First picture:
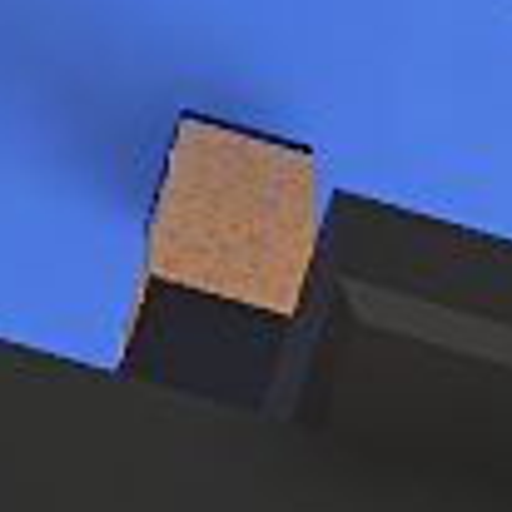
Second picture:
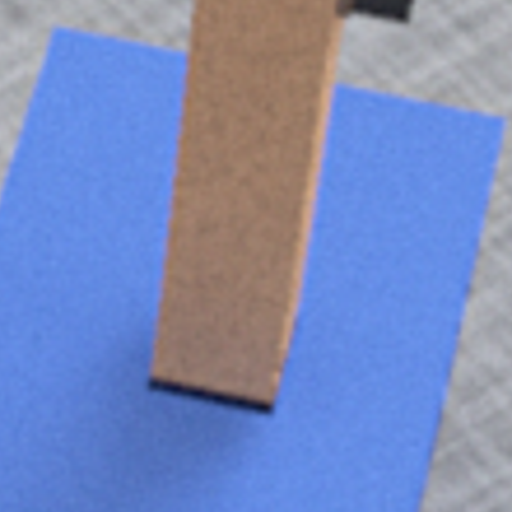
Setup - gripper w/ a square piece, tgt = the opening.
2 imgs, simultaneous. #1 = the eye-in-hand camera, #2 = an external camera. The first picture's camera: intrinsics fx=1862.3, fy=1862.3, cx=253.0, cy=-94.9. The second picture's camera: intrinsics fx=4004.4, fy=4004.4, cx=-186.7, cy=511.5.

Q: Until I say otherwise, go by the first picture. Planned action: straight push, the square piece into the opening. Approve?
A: Yes. It's lined up and straight, so guide it straight in.
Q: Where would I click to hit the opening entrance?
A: (228, 190)
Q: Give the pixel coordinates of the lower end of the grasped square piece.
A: (227, 198)
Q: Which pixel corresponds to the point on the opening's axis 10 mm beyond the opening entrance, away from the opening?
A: (224, 223)
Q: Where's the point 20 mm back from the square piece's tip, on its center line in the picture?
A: (219, 270)
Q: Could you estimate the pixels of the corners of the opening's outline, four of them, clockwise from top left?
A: (181, 107), (313, 146), (274, 272), (143, 234)
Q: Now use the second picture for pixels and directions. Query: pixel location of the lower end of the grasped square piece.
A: (224, 341)
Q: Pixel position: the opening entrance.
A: (222, 353)
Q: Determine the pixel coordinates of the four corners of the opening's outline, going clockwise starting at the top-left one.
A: (173, 291), (297, 317), (271, 416), (145, 388)
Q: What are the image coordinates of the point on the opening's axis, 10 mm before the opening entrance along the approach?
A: (230, 295)
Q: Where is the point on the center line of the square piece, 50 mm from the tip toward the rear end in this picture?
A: (268, 23)
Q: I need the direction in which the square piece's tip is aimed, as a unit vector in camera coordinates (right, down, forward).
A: [0.00, 0.57, 0.82]
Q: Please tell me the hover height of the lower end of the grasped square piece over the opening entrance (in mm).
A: 2.0 mm
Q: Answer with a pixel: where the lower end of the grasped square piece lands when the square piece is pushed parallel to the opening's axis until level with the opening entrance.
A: (223, 352)
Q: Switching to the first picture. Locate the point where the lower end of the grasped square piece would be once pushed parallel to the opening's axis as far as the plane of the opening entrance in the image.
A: (228, 192)
